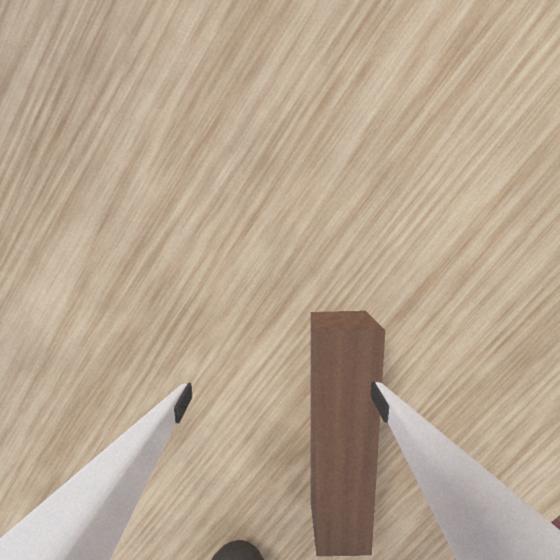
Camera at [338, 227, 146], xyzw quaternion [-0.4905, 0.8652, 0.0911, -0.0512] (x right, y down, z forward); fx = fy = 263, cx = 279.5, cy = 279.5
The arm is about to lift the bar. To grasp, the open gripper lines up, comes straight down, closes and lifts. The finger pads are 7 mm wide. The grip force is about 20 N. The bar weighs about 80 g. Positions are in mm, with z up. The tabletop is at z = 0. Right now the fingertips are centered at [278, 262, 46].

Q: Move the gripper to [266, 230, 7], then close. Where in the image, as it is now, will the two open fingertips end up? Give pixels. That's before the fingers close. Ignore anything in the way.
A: [273, 338] and [407, 337]

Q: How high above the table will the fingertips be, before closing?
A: 7 mm

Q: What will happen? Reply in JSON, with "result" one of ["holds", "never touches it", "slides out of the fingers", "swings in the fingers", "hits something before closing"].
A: {"result": "holds"}
